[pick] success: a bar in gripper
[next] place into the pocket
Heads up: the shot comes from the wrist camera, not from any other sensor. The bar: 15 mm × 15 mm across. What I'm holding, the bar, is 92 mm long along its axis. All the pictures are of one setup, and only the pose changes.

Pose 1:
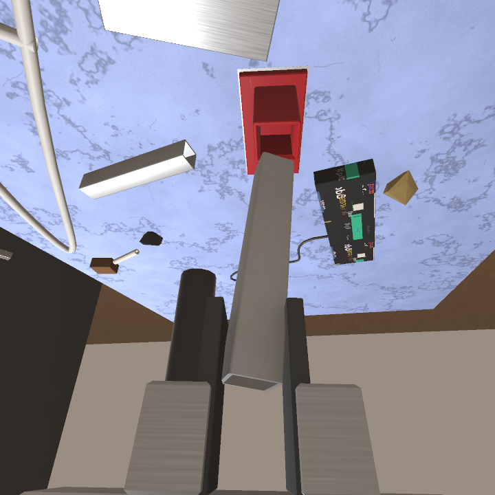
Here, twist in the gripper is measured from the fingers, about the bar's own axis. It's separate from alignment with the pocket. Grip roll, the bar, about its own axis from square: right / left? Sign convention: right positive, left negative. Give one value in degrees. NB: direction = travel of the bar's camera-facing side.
16
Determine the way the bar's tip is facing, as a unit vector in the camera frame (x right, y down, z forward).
[0.11, -0.81, 0.58]

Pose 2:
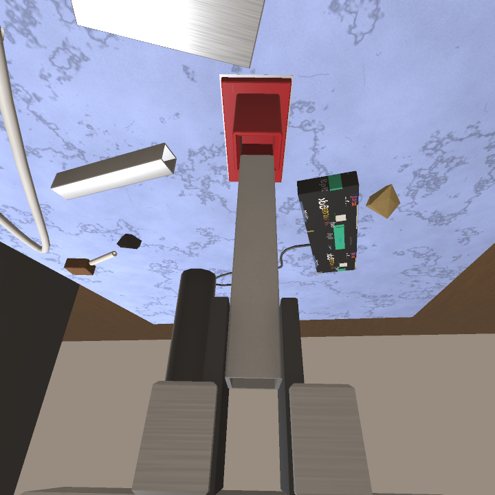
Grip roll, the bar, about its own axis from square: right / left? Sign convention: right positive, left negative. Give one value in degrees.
0
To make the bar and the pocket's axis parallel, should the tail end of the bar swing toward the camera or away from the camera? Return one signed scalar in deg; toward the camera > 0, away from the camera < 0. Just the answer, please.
0
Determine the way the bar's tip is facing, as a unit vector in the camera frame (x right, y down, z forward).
[0.02, -0.81, 0.59]

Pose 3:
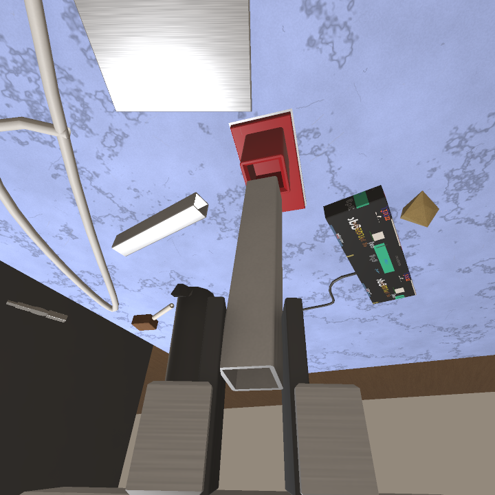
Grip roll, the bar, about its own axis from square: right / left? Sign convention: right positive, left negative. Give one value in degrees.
-14
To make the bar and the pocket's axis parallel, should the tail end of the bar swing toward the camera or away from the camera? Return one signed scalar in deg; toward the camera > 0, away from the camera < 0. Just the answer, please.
0
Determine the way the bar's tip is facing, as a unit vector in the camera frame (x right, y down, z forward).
[0.07, -0.69, 0.72]

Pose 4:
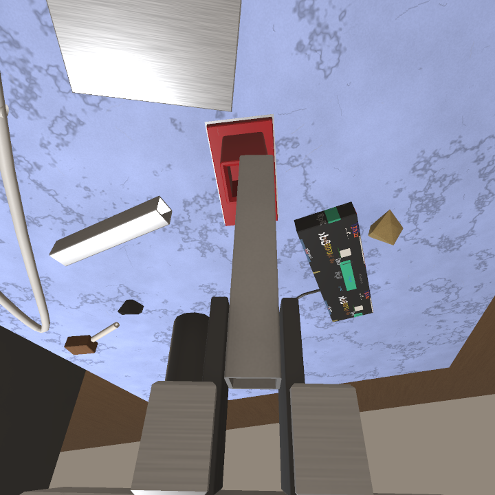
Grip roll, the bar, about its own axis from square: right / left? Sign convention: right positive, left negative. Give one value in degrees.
-2
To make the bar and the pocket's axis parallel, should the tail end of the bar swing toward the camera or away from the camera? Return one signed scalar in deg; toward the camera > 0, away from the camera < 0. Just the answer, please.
14
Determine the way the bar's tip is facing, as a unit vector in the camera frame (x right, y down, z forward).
[0.02, -0.81, 0.59]

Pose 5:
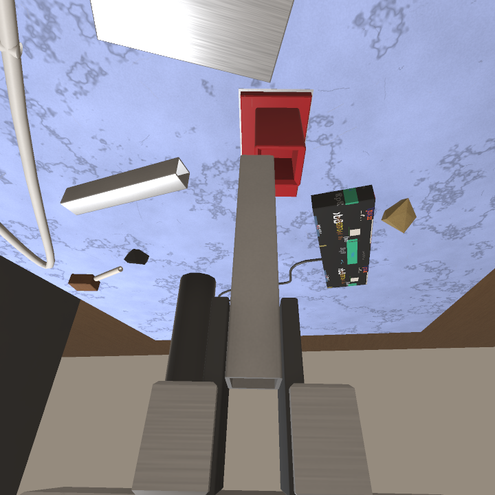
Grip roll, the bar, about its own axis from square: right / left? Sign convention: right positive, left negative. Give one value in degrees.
0
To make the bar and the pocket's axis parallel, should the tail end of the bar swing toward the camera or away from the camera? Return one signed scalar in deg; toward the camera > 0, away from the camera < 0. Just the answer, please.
3
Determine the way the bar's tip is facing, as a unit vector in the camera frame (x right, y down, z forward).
[0.02, -0.81, 0.59]

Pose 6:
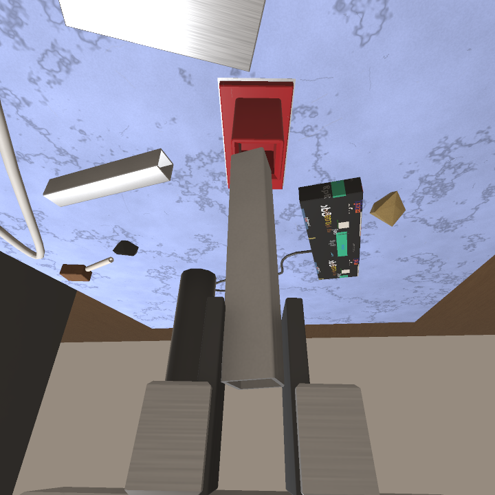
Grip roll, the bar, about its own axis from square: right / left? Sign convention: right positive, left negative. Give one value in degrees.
-17
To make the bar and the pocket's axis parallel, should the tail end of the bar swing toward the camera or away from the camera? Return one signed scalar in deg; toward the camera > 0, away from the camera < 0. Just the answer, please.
2
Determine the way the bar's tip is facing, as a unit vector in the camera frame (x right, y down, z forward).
[-0.01, -0.83, 0.56]

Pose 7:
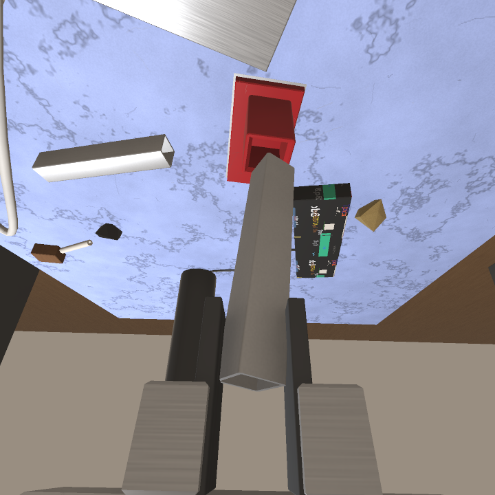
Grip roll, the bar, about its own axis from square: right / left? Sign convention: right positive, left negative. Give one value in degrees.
32
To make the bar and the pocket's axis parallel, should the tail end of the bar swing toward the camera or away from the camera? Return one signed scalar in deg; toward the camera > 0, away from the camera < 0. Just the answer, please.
-1
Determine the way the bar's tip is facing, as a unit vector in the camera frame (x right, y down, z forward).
[0.11, -0.80, 0.60]

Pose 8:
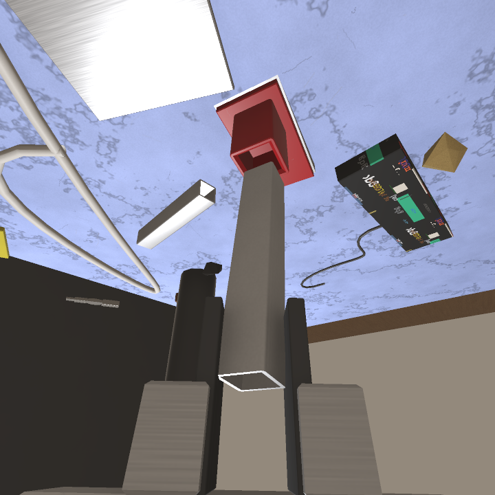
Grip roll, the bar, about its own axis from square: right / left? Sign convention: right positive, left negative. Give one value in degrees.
-27
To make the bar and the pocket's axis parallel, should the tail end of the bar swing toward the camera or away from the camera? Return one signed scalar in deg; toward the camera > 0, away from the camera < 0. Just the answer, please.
-5
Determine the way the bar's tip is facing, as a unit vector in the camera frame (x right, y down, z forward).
[0.06, -0.76, 0.65]
